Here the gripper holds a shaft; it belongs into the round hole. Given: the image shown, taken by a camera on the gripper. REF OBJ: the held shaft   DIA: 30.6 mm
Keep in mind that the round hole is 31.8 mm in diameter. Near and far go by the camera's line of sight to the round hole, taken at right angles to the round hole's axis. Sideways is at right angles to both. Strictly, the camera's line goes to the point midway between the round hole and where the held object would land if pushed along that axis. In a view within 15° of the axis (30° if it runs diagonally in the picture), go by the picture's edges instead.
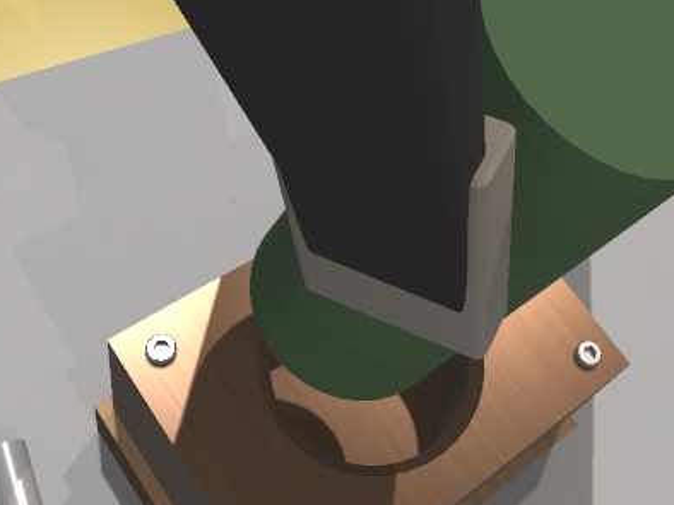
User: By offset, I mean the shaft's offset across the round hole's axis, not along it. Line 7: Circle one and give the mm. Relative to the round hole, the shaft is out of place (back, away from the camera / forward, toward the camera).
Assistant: Back, away from the camera, 0.6 mm

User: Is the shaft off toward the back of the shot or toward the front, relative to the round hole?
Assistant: Toward the back

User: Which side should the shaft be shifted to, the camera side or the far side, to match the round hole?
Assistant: The camera side, 0.6 mm.

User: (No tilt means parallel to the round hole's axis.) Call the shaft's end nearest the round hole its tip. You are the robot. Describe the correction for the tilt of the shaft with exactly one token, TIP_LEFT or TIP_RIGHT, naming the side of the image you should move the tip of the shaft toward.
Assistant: TIP_RIGHT

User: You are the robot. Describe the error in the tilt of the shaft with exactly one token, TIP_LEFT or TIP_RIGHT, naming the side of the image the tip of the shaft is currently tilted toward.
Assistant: TIP_LEFT

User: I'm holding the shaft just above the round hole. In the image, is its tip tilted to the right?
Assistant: No

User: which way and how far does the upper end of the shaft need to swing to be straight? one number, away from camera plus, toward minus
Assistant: -7°

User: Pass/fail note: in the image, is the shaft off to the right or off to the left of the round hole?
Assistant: Off to the left

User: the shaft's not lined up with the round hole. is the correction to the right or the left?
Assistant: to the right

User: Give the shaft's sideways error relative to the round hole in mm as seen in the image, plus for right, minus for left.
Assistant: -7.0 mm
